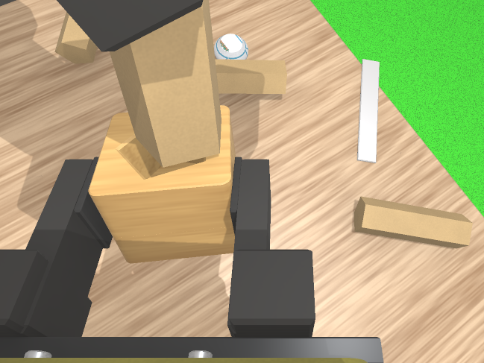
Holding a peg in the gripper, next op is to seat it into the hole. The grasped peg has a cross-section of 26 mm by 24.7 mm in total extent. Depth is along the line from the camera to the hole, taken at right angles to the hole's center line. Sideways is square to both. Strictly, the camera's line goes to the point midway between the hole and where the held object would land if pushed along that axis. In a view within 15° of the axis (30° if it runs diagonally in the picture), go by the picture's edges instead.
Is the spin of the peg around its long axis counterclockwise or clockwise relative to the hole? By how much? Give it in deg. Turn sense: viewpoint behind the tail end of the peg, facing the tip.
Clockwise, 2°
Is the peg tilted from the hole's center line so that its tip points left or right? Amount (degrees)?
Left, 2°
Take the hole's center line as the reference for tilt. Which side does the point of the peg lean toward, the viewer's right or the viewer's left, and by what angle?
The viewer's left, 2°
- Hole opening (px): (166, 144)
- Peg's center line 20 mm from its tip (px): (171, 77)
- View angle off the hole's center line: 51°
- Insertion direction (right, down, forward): [0.01, 0.70, 0.71]
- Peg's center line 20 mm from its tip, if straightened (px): (168, 77)
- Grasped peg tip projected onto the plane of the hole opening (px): (184, 143)
